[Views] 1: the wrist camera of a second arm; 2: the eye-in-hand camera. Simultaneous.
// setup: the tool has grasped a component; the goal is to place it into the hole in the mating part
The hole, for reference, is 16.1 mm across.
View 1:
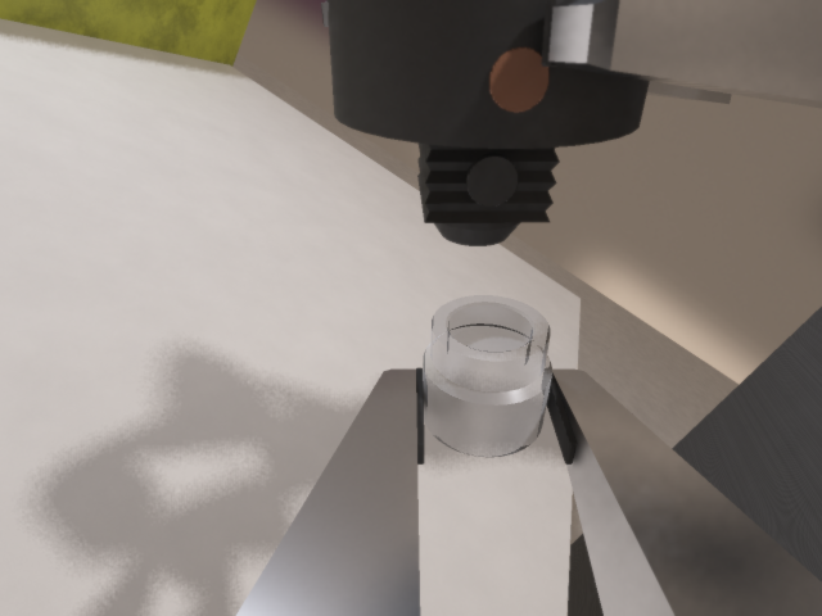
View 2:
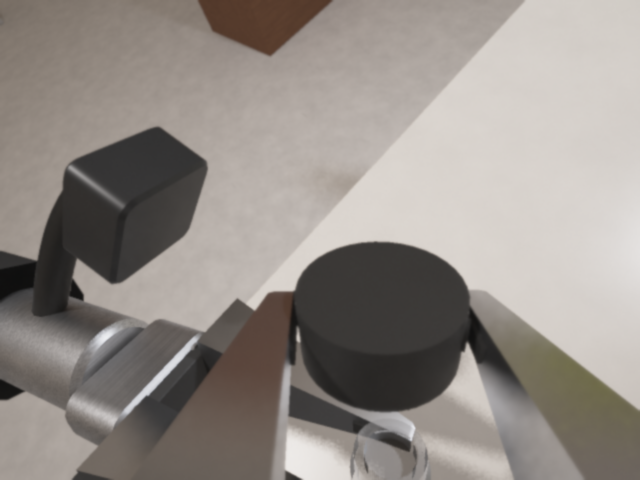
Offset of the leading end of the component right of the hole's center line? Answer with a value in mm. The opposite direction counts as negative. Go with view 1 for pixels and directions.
-4.1
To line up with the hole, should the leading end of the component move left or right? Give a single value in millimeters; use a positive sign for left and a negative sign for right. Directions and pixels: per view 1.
-4.1
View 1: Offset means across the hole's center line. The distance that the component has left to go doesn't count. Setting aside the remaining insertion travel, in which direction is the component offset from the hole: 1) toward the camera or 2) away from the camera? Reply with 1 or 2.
1
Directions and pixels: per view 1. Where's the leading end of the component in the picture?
[473, 232]
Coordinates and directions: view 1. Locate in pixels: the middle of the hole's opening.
[490, 325]
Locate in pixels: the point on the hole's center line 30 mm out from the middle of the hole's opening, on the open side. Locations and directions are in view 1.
[505, 170]
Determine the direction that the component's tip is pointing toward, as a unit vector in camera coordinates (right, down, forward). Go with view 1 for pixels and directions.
[-0.01, 0.86, 0.51]
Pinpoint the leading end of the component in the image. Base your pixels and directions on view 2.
[377, 387]
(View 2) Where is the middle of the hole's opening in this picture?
[390, 451]
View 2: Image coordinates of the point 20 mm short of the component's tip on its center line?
[378, 339]
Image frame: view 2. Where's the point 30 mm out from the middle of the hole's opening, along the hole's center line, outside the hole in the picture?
[391, 387]
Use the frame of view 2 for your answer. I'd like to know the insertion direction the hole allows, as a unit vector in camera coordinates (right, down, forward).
[0.08, 0.85, 0.53]
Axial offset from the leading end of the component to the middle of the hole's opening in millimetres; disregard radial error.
21.6 mm
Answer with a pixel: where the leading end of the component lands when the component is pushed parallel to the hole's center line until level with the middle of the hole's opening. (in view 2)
[377, 430]
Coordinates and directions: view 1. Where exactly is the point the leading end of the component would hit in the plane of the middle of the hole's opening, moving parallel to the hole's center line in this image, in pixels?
[466, 342]
